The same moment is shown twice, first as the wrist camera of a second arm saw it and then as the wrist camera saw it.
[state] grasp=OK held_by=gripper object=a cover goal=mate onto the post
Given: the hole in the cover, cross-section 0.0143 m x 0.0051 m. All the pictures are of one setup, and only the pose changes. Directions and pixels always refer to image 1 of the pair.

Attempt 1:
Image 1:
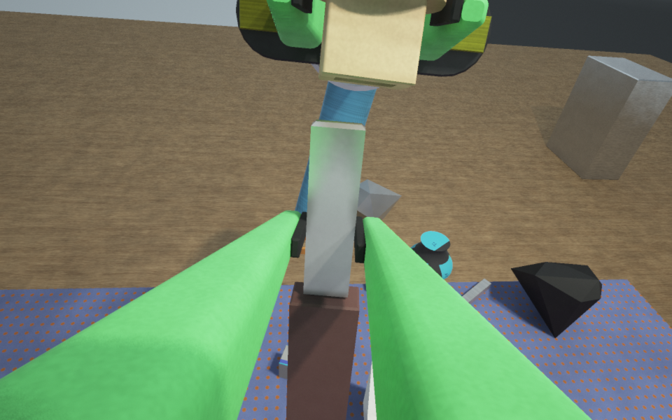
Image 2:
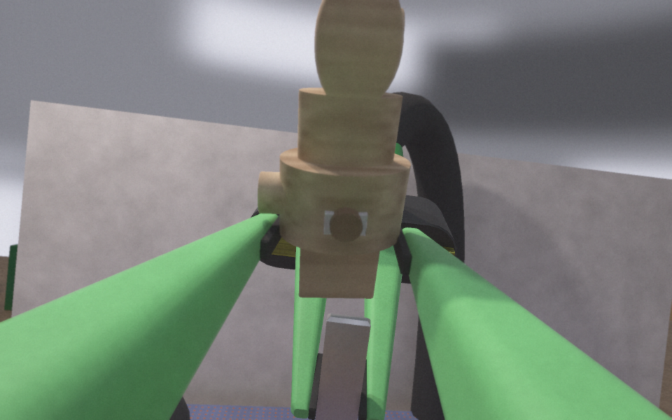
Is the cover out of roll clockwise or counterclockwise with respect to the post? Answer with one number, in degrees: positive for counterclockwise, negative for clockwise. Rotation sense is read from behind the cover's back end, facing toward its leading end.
+7
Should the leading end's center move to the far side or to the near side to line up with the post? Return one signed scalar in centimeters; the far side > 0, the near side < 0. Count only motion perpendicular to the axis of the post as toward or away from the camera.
0.0
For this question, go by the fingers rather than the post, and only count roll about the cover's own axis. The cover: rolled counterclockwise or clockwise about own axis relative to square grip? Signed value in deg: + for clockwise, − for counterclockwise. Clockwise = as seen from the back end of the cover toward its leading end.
-7

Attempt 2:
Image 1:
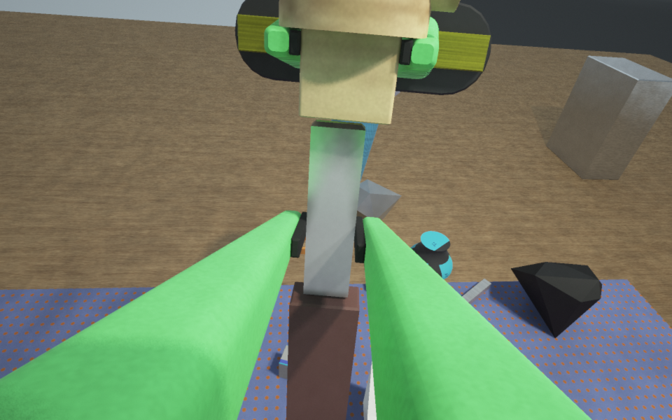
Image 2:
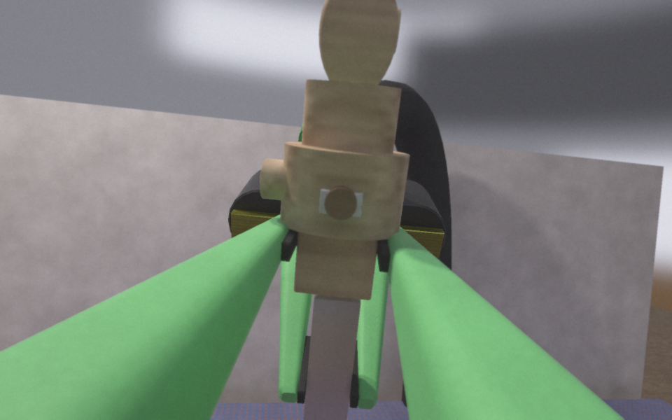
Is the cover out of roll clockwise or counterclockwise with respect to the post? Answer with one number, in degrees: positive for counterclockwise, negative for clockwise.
-2
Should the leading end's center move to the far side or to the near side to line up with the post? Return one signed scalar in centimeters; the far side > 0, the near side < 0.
+0.1
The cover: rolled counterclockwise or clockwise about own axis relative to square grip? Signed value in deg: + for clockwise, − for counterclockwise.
0

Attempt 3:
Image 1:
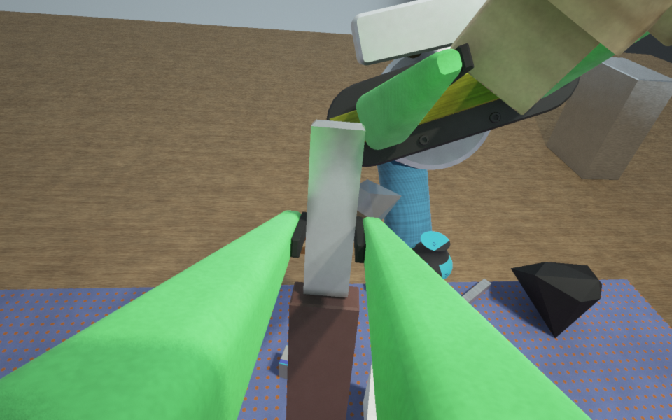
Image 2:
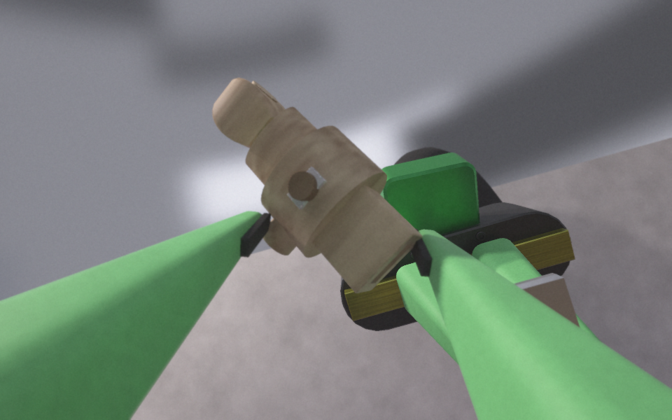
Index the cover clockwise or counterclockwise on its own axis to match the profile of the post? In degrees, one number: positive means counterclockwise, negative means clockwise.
+14
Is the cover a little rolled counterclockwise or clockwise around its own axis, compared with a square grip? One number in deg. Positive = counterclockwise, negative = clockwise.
-34

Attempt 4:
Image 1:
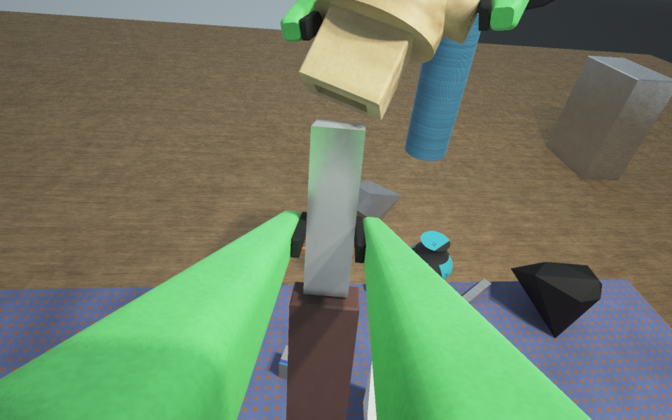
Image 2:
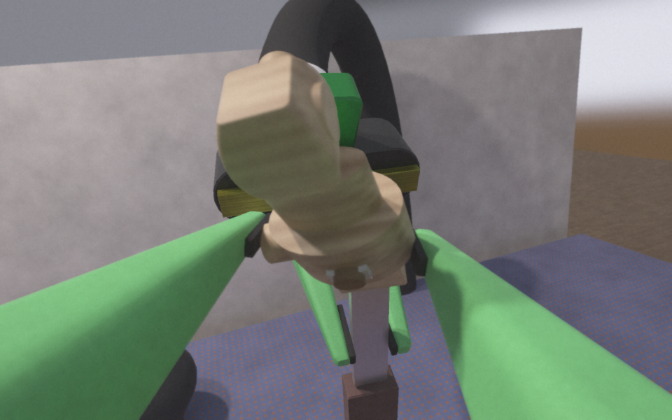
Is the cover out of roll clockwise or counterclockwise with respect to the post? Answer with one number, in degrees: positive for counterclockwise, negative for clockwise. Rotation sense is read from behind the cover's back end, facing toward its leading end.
-15
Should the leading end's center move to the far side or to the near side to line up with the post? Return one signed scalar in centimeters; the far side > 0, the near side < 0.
-0.3
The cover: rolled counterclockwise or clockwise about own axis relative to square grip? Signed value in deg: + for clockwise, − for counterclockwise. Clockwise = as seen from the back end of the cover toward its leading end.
-8

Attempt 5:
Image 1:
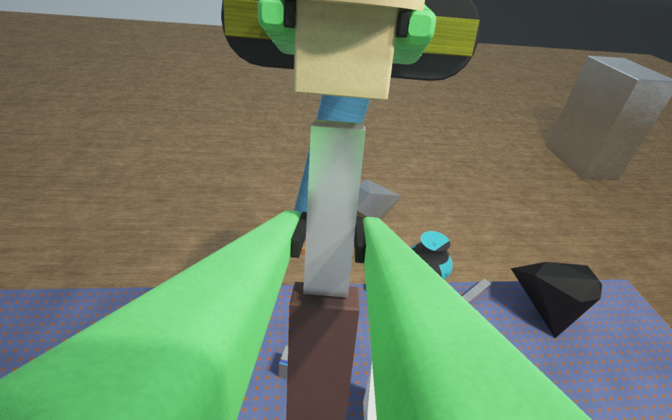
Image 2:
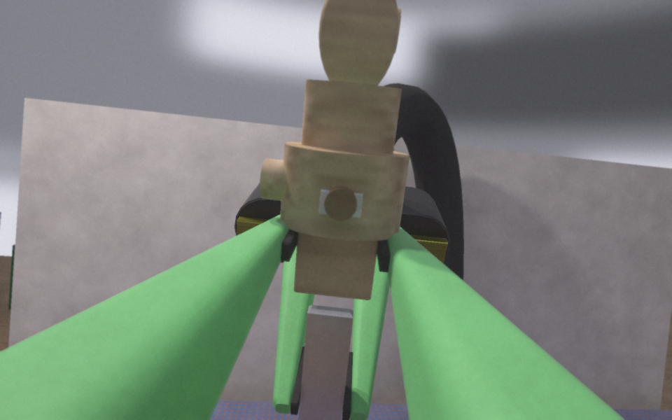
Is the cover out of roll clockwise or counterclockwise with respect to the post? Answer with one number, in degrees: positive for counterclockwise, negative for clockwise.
0
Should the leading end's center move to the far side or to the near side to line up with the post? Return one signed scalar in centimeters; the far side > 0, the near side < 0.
0.0
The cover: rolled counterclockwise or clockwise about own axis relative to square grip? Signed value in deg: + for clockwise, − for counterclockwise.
0
